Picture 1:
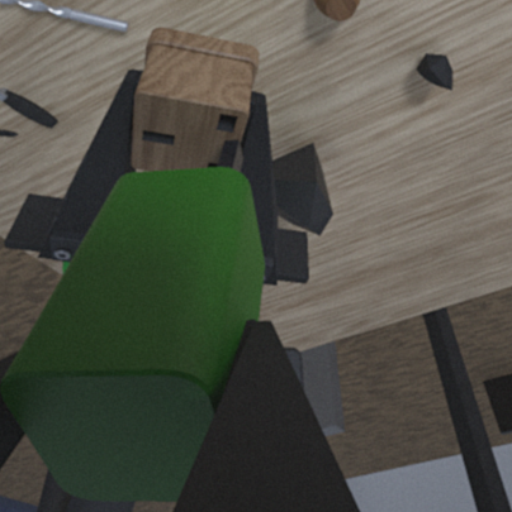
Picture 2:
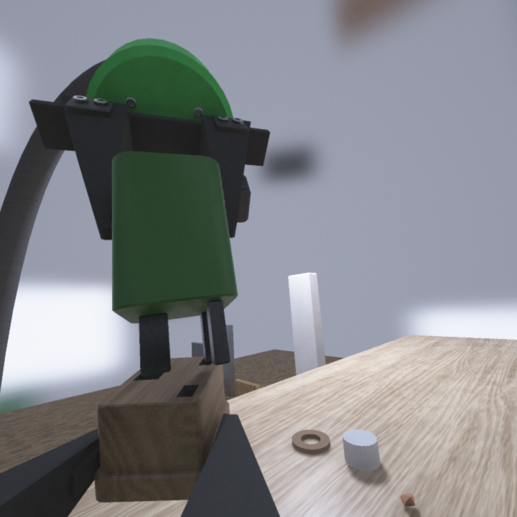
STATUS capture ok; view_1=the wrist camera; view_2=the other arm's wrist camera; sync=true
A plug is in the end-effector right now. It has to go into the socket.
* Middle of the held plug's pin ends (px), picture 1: (207, 182)
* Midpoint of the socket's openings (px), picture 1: (186, 142)
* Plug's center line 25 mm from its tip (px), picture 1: (185, 254)
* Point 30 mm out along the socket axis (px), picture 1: (163, 248)
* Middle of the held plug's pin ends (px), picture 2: (183, 368)
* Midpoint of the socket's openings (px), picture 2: (170, 375)
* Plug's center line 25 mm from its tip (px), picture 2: (177, 286)
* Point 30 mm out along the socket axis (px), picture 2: (164, 285)
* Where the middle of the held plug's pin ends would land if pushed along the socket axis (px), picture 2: (184, 387)
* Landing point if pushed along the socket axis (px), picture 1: (210, 165)

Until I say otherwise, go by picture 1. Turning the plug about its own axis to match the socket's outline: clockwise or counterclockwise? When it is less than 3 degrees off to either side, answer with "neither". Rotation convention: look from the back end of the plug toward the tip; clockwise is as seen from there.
Clockwise

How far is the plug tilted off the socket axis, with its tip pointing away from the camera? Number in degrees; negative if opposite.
16

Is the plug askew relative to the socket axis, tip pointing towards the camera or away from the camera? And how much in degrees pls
16 degrees away

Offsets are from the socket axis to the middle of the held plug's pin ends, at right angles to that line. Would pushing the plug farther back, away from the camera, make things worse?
Yes

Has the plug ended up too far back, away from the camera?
Yes

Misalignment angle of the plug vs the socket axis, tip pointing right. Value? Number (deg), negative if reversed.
6

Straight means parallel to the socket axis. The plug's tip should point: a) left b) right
a

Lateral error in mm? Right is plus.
7.8 mm

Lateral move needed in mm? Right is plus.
-7.8 mm

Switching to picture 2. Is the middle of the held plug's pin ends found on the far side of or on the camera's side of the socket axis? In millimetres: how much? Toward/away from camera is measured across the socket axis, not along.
11.5 mm to the camera's side
